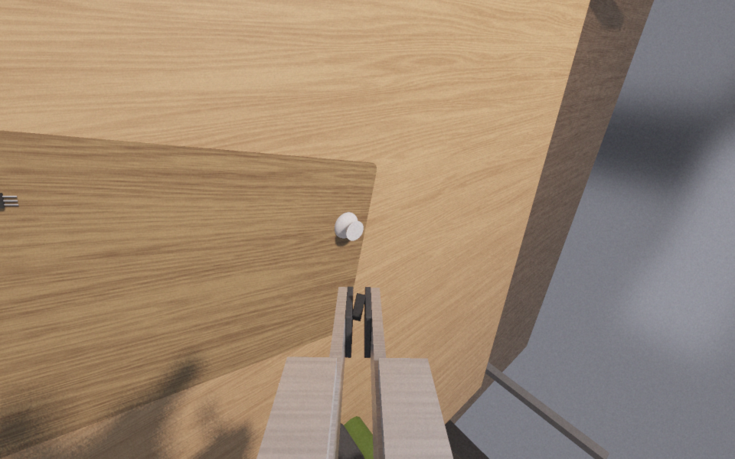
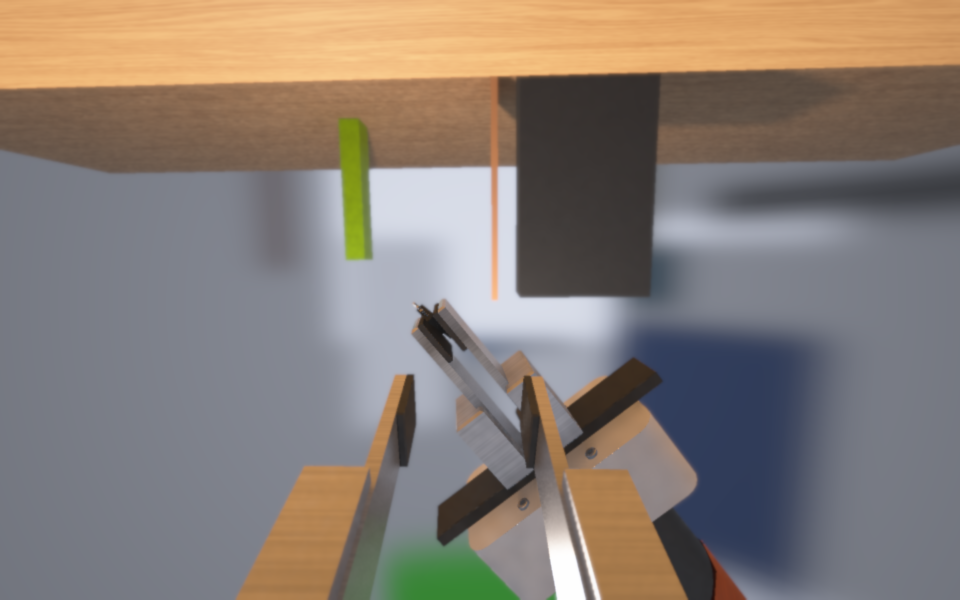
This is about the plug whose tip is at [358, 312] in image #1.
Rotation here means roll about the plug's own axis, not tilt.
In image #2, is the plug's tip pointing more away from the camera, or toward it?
Toward
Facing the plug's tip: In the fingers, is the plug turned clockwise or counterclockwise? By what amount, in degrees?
Counterclockwise, 12°
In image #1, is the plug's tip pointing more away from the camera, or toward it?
Away
